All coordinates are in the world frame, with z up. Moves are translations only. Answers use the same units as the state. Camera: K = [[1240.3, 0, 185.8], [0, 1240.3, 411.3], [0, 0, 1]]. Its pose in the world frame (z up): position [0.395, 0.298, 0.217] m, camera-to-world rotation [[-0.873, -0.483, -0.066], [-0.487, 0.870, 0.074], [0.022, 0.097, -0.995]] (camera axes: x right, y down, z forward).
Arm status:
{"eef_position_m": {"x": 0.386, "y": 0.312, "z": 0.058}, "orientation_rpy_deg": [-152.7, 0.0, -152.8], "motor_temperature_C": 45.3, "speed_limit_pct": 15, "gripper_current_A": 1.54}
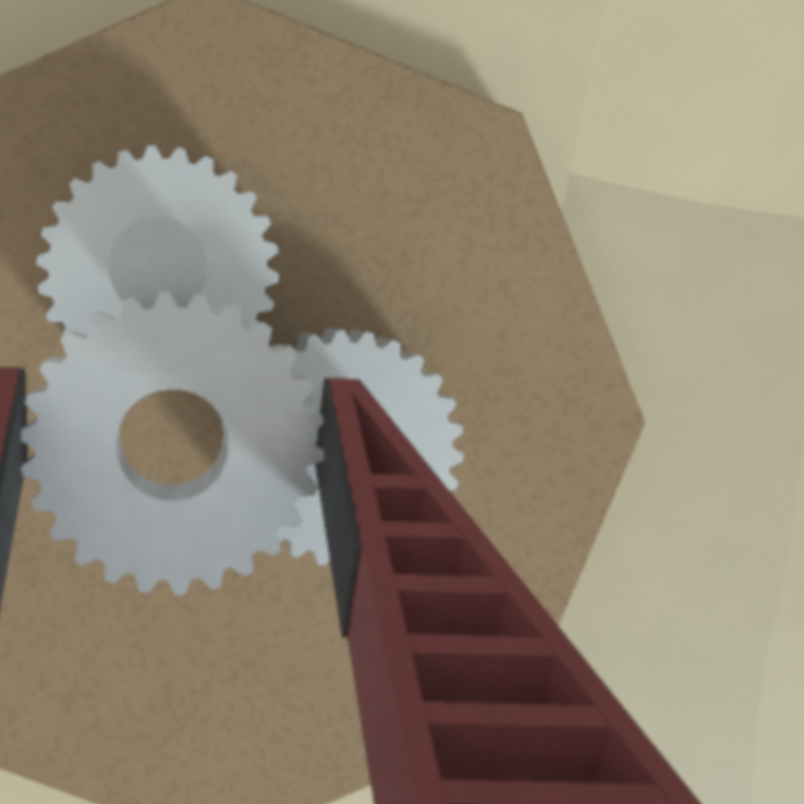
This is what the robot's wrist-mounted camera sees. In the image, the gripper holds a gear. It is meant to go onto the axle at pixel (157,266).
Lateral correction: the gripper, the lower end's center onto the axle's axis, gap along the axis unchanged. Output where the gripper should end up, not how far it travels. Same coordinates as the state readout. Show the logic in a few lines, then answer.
Now at {"x": 0.386, "y": 0.312, "z": 0.058}
Move by {"x": 0.012, "y": -0.019, "z": 0.000}
x: 0.386 + 0.012 = 0.398
y: 0.312 - 0.019 = 0.293
z: 0.058 + 0.000 = 0.058
Answer: {"x": 0.398, "y": 0.293, "z": 0.058}
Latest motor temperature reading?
45.3 C
